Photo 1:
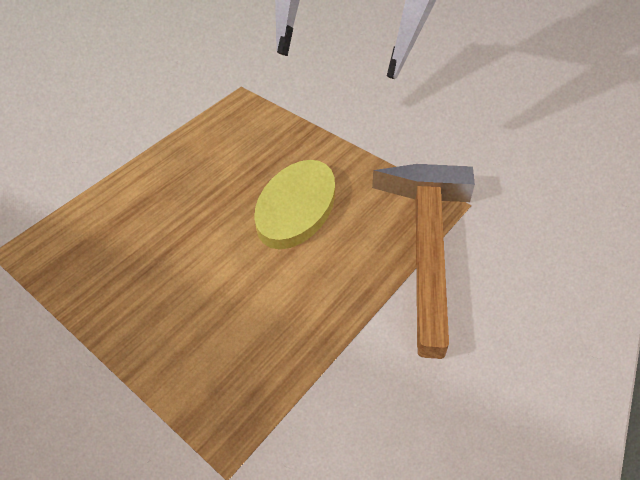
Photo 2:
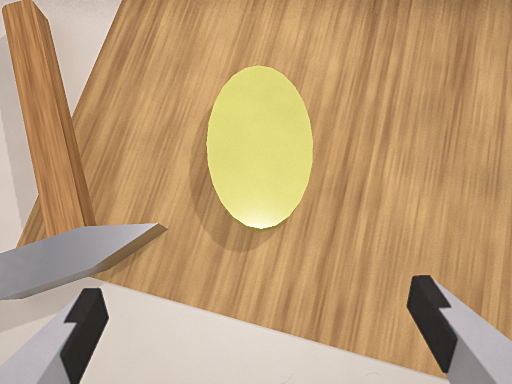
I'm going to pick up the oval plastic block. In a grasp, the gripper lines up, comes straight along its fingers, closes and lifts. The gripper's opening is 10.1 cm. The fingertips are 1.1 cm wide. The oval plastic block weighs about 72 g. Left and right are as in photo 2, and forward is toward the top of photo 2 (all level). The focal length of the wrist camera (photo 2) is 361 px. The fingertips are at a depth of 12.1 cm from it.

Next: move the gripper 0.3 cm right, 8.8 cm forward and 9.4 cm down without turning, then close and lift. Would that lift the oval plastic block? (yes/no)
yes
